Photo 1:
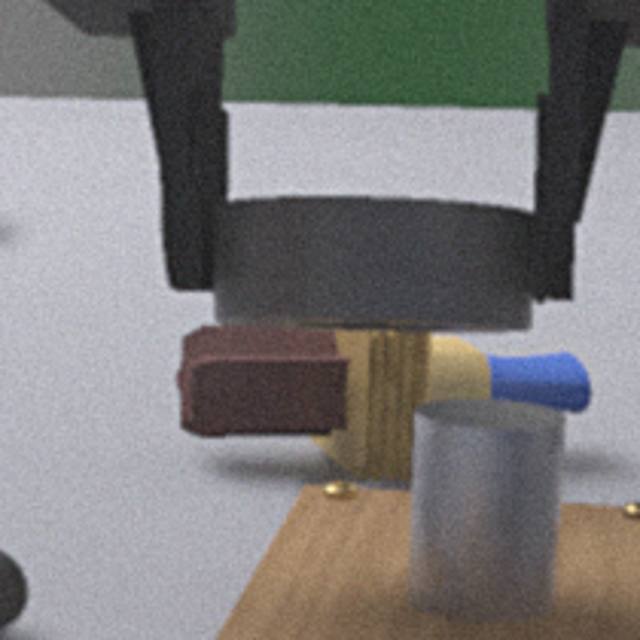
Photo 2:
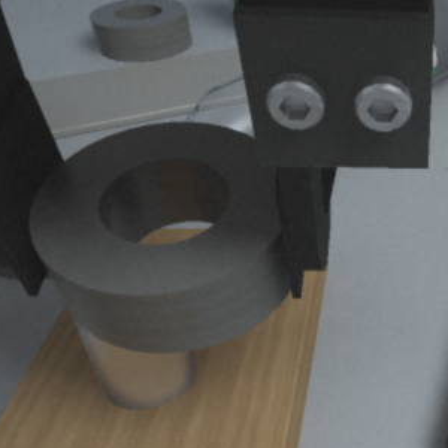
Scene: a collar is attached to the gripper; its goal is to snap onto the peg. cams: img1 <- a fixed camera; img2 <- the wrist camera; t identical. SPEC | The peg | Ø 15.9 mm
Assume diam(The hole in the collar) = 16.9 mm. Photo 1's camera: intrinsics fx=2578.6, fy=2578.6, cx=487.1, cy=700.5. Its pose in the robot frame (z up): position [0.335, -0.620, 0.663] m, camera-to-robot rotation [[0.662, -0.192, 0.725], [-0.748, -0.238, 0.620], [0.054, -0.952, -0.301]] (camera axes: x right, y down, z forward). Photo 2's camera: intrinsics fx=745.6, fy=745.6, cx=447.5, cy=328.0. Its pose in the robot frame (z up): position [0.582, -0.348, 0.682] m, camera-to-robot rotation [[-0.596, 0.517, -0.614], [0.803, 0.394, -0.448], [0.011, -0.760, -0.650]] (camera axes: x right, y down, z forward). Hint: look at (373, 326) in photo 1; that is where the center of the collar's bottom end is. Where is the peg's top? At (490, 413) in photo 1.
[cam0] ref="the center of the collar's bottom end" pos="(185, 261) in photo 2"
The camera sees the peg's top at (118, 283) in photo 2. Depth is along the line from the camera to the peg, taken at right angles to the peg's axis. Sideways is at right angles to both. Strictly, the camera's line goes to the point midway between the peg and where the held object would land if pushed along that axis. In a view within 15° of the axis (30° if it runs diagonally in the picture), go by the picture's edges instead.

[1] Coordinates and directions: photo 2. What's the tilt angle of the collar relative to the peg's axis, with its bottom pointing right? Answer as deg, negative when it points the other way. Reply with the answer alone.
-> 3
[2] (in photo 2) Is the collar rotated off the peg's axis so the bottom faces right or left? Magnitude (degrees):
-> Right, 3°
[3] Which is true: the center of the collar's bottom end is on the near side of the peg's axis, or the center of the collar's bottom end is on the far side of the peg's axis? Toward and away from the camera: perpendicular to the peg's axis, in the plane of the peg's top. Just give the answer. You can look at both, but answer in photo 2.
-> Near side
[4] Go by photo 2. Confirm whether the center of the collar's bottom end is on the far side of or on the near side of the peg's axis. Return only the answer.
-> Near side
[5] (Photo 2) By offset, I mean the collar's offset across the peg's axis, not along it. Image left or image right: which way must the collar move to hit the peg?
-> Image left
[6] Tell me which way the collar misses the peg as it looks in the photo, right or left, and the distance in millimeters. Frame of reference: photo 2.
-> Right, 10.0 millimeters
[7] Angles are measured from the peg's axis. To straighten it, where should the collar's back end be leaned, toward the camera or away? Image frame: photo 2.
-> It should be leaned away from the camera.
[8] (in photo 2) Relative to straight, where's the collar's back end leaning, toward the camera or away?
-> It's leaning toward the camera.
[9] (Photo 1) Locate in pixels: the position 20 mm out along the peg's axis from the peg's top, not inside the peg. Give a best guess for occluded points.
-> (501, 221)
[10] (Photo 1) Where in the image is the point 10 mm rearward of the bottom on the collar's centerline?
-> (375, 230)
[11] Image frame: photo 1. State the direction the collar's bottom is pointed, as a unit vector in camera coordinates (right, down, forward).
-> [-0.03, 0.99, 0.10]
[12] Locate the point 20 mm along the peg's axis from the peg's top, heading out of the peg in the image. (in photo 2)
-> (79, 170)
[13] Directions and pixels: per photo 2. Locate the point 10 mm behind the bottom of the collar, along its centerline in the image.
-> (168, 211)
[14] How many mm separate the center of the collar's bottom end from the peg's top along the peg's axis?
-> 7.6 mm
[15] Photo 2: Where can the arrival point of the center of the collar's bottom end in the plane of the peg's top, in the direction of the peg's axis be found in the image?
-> (195, 302)
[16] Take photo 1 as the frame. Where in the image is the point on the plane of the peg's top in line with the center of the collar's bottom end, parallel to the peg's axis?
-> (370, 397)
